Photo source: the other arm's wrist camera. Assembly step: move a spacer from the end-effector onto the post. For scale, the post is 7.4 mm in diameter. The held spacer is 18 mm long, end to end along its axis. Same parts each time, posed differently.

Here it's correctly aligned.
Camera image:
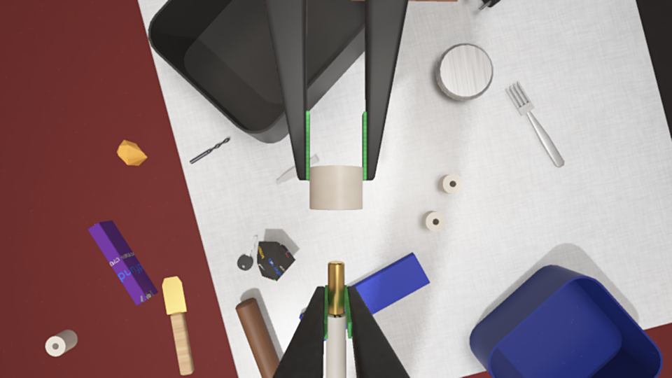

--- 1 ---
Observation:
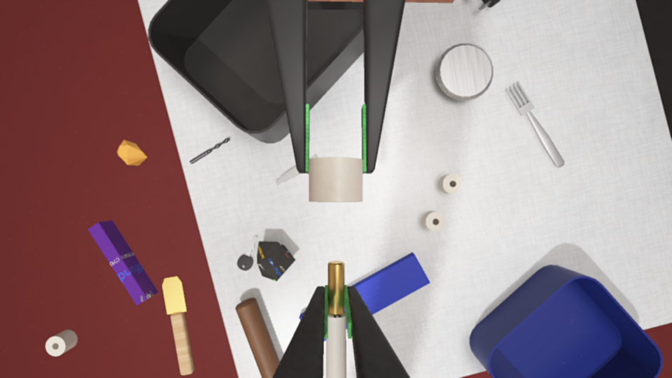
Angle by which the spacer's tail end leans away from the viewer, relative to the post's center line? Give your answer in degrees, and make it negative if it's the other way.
0

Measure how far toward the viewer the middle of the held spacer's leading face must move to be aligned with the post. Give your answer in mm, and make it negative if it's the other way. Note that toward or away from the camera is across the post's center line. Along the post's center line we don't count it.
-1.3
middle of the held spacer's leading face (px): [335, 201]
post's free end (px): [336, 261]

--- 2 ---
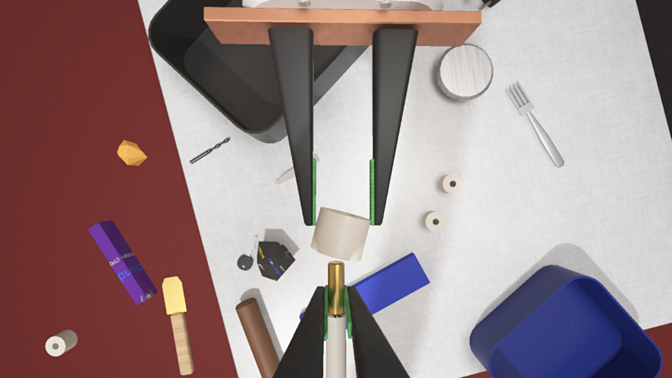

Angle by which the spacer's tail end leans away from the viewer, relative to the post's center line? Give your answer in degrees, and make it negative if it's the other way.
-1

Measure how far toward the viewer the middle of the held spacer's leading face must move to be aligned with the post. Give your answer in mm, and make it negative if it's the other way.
4.2
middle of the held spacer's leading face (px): [335, 252]
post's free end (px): [336, 261]

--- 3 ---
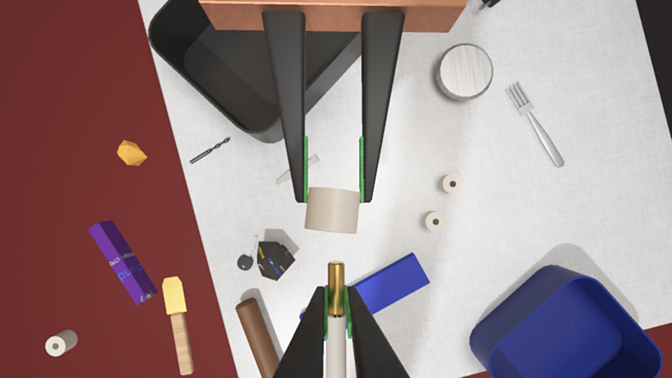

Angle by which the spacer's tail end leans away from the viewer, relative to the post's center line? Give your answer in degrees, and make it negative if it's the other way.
4

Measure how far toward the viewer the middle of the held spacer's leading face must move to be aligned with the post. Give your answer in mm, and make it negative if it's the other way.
2.4
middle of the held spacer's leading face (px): [330, 230]
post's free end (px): [336, 261]

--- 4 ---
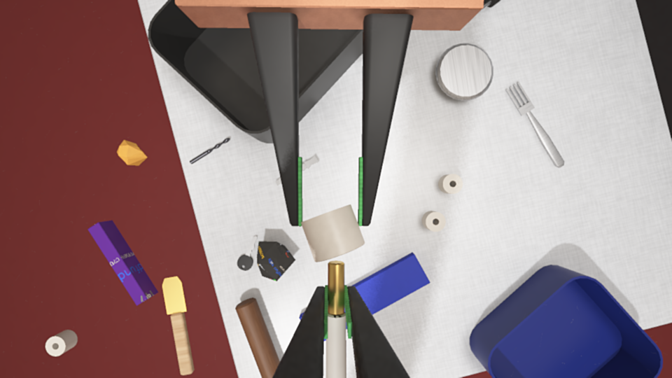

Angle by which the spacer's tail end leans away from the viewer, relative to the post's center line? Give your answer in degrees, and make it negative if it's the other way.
3

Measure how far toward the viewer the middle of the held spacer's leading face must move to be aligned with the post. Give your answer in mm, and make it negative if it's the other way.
-0.2
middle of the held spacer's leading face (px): [340, 252]
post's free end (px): [336, 261]

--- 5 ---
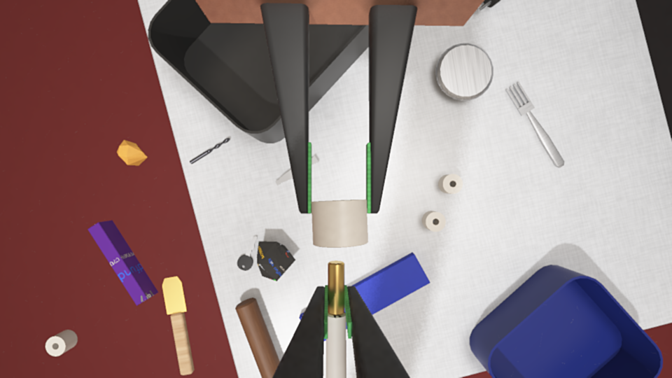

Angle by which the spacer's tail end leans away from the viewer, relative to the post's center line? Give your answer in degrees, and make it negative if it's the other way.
0

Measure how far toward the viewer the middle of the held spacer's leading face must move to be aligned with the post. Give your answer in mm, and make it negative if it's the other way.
-4.4
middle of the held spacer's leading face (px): [340, 243]
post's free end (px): [336, 261]

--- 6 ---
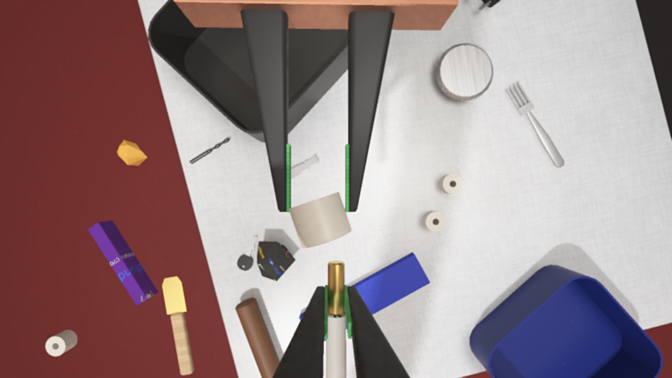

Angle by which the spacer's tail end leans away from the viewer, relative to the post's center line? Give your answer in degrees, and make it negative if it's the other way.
0

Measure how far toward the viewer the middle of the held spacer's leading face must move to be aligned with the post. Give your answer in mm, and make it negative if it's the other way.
1.8
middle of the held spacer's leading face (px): [326, 238]
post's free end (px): [336, 261]

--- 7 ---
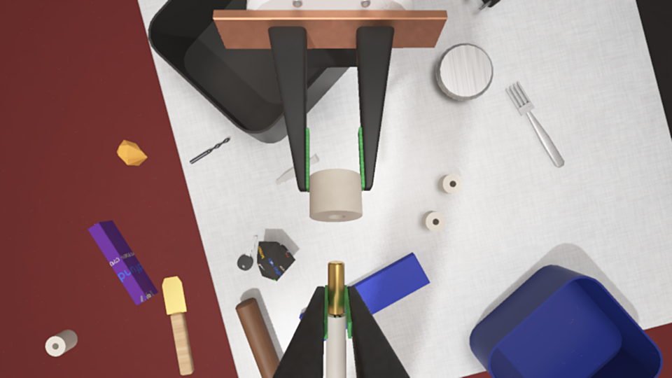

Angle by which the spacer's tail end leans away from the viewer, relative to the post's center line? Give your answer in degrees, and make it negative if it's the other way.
16

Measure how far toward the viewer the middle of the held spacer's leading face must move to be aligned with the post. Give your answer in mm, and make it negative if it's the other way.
-0.1
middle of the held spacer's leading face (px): [336, 216]
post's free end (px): [336, 261]
